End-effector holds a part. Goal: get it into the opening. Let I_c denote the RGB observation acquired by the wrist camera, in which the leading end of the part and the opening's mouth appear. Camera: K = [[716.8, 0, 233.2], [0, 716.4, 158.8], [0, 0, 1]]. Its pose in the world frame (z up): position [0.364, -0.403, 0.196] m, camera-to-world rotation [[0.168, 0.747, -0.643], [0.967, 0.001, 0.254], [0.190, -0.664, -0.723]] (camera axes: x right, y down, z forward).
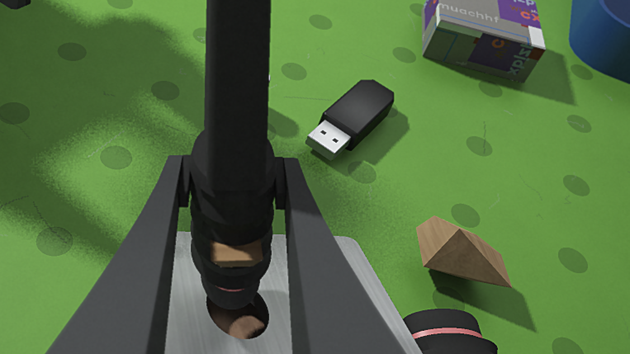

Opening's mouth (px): (237, 307)
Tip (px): (230, 278)
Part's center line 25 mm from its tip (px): (232, 196)
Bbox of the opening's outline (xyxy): [208, 280, 267, 337]
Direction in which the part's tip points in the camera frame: [-0.02, 0.85, 0.53]
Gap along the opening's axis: 9.1 mm
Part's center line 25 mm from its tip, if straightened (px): (244, 190)
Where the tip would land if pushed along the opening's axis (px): (225, 307)

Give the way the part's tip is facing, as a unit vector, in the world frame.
[0.29, 0.12, -0.95]

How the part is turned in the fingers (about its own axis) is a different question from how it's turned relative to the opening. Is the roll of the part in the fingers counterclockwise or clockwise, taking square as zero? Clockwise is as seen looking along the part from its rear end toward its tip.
Counterclockwise

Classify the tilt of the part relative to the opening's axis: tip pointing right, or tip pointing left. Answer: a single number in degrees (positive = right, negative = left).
6

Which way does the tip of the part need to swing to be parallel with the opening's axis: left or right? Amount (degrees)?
Left, 6 degrees

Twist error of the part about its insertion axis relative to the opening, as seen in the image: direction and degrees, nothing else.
clockwise 6°

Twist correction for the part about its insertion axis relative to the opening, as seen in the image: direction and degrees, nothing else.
counterclockwise 6°

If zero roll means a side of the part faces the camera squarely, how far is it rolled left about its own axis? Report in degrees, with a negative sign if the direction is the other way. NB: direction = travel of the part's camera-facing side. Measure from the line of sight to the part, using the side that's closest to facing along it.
-4

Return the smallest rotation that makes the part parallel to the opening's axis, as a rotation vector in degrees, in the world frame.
[-8, -5, -3]

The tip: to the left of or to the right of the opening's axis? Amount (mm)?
Left, 3.1 mm

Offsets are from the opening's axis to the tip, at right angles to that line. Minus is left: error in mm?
-3.1 mm

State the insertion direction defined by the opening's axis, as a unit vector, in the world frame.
[0.37, -0.02, -0.93]

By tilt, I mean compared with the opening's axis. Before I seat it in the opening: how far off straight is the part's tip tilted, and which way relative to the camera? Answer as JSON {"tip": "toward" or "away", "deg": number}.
{"tip": "away", "deg": 8}

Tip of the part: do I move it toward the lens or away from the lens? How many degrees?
Toward the lens, 8°
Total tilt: 10 degrees
